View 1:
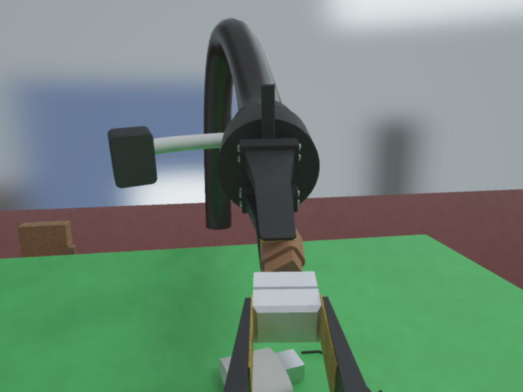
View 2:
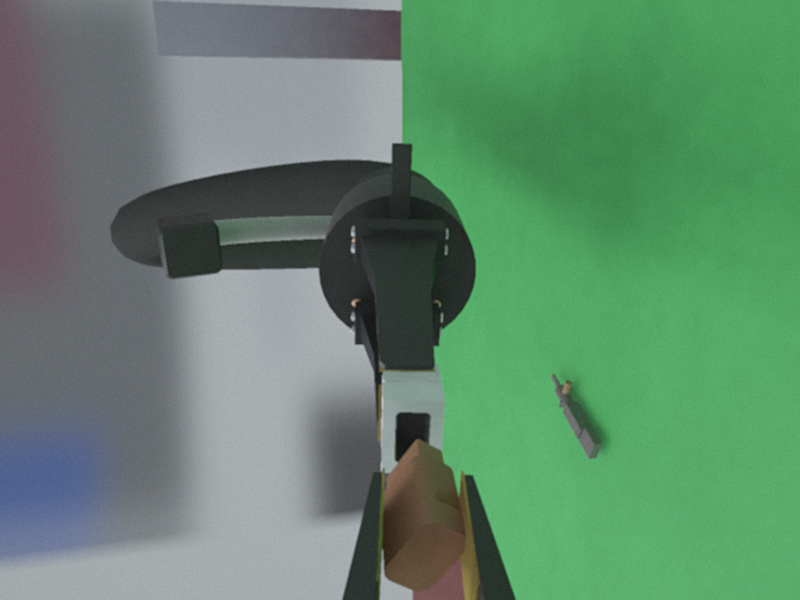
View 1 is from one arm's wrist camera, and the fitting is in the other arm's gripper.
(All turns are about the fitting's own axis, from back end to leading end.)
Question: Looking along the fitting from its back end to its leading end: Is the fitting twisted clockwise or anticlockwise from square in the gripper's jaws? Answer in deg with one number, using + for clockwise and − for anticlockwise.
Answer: +32
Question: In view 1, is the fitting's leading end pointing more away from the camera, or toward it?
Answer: toward
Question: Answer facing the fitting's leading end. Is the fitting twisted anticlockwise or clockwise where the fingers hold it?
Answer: anticlockwise
